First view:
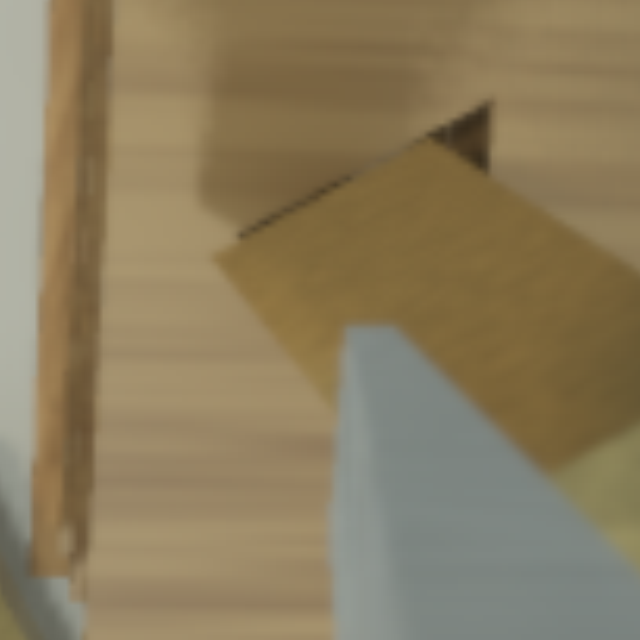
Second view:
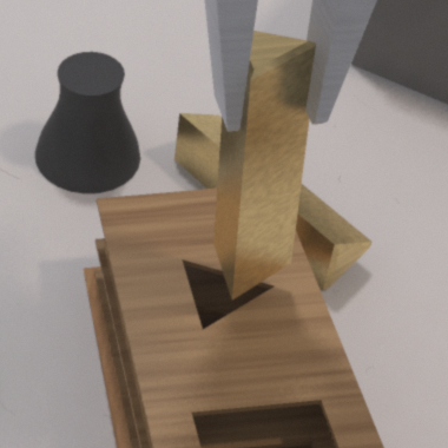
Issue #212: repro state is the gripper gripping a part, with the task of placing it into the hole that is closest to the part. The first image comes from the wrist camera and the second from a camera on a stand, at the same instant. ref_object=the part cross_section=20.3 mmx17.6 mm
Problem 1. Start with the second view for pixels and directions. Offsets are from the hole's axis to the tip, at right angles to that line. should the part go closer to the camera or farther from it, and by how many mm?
closer to the camera, 2.1 mm
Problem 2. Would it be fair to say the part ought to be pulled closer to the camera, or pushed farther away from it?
pulled
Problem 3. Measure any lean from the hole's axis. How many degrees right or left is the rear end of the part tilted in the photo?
2° left.
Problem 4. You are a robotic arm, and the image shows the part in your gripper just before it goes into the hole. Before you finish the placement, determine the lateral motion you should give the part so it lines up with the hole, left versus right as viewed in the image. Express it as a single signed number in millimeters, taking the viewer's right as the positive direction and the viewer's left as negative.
-5.6 mm
